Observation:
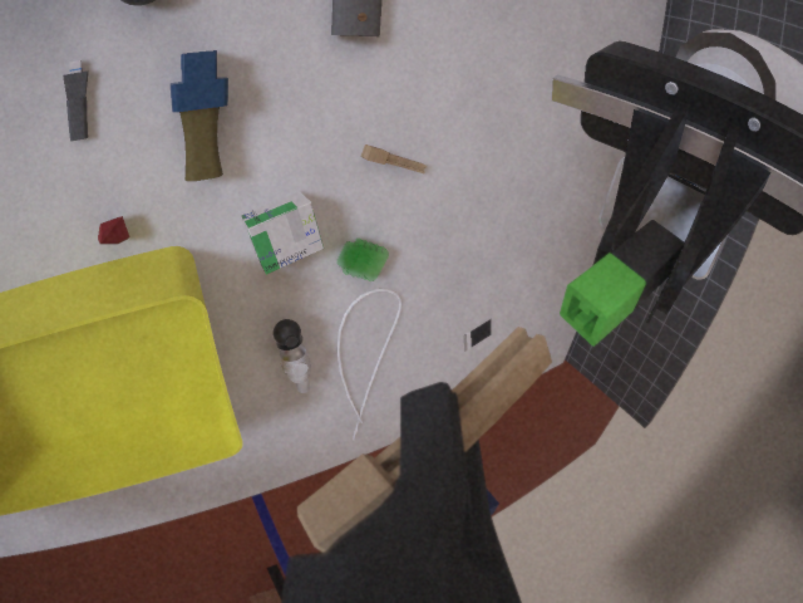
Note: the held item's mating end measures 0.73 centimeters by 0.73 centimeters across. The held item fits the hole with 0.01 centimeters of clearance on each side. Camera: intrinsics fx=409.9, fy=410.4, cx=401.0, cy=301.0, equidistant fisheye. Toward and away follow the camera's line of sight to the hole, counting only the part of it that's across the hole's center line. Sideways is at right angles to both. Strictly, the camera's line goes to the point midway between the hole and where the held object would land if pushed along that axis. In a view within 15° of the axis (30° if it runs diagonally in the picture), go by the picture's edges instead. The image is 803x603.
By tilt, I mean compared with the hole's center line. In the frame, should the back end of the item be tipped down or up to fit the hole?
up
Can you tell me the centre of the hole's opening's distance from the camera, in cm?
9.0 cm
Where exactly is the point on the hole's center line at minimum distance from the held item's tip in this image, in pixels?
[543, 346]
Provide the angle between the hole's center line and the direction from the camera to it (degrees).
56
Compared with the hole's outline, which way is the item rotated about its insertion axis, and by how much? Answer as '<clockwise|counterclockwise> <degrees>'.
counterclockwise 25
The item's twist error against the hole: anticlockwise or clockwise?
The twist error is anticlockwise.
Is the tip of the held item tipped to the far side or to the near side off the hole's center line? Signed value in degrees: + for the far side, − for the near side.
1
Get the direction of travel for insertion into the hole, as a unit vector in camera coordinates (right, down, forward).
[0.83, -0.50, 0.25]
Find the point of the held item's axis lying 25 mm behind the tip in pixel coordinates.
[450, 428]
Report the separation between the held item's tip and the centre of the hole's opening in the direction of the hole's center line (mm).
11.9
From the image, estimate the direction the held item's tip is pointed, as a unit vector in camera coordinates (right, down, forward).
[0.74, -0.60, 0.29]
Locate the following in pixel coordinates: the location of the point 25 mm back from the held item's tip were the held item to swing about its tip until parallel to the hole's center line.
[437, 413]
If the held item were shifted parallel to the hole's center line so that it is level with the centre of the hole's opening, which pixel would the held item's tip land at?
[575, 313]
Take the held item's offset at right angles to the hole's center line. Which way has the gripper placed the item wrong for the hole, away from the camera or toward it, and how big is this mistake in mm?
Away from the camera, 1.4 mm.
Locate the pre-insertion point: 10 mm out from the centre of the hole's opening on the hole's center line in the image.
[549, 341]
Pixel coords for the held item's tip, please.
[536, 342]
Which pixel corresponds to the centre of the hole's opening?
[581, 316]
